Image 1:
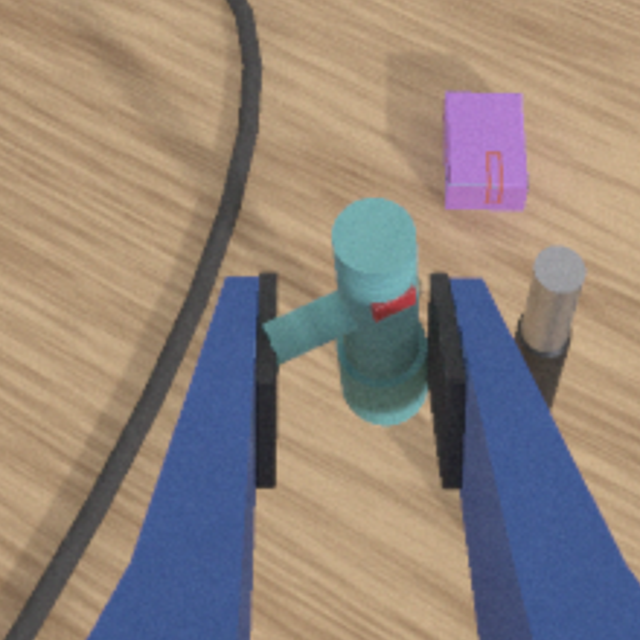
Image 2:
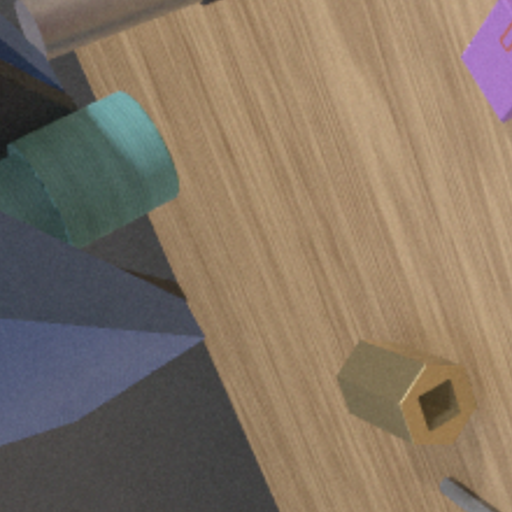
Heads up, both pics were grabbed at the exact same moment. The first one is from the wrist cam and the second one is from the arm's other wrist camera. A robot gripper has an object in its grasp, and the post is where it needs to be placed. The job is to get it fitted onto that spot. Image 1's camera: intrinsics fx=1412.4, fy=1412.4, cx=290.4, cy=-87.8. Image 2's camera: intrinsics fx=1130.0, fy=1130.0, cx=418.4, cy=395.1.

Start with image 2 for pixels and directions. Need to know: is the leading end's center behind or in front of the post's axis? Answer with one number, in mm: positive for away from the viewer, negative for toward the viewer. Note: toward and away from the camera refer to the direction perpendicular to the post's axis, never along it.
-24.9
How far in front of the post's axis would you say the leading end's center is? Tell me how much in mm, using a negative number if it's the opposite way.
24.9
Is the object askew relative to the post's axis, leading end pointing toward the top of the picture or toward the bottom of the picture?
up
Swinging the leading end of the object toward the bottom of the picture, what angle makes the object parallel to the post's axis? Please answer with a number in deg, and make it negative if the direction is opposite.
3.5
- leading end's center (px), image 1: (384, 383)
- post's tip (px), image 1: (559, 269)
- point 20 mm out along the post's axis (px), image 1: (577, 197)
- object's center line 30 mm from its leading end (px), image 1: (376, 270)
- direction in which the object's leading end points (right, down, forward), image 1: [0.08, 0.67, 0.74]
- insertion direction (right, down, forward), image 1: [0.04, 0.63, 0.77]
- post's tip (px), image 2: (30, 30)
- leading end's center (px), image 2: (149, 144)
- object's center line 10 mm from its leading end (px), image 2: (55, 191)
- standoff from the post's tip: 0.5 mm
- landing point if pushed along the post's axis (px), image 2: (153, 142)
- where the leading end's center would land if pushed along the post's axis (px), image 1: (384, 385)
